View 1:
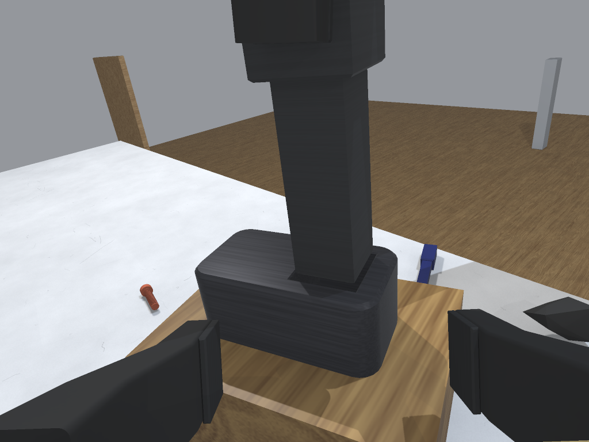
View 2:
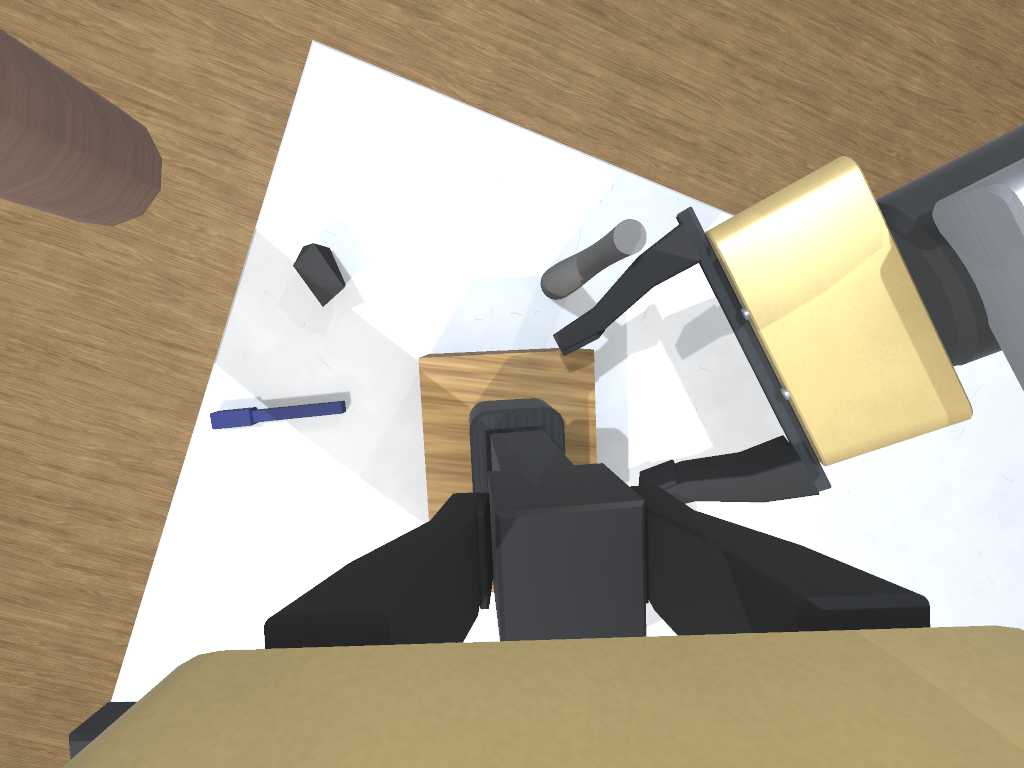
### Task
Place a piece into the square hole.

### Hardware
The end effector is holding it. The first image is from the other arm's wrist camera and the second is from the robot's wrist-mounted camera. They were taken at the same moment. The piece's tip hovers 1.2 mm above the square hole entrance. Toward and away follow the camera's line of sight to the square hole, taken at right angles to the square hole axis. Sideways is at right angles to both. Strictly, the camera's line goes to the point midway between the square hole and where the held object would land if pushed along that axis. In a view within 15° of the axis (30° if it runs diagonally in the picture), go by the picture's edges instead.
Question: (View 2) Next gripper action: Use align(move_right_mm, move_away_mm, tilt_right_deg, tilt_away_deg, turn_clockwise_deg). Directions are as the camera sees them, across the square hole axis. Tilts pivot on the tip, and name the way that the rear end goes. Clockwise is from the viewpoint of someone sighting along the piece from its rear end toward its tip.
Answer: align(-0.3, 0.7, 0, 0, 0)
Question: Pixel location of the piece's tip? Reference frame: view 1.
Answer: [335, 263]
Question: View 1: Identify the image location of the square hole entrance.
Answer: [334, 265]
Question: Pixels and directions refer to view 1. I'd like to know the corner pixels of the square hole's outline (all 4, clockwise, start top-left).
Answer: [316, 244], [376, 253], [355, 291], [289, 278]
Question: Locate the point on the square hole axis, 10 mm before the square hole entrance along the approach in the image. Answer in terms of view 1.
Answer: [332, 243]
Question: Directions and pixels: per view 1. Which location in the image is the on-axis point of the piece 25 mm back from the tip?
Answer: [330, 205]
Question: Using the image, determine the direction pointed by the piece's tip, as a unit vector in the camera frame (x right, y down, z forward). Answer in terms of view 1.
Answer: [0.11, 0.89, 0.45]
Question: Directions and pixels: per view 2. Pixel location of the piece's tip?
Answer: [517, 457]
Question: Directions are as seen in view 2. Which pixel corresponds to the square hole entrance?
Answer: [517, 458]
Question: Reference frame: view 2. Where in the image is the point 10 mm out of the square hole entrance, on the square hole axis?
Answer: [520, 464]
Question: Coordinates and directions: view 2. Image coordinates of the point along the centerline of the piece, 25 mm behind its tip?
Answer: [525, 474]
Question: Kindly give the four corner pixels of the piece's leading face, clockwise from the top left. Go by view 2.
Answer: [493, 435], [540, 432], [542, 478], [495, 482]
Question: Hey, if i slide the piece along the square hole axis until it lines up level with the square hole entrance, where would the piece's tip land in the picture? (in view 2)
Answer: [517, 456]
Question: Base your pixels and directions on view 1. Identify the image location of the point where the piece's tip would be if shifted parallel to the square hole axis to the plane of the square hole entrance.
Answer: [335, 265]
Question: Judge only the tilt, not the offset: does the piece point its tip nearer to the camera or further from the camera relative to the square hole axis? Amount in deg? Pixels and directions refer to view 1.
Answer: 0°
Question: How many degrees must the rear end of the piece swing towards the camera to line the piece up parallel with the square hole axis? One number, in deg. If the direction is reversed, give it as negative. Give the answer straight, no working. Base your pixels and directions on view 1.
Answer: 0
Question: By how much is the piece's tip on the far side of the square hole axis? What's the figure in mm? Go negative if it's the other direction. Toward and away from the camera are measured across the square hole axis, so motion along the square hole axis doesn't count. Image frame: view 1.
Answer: 0
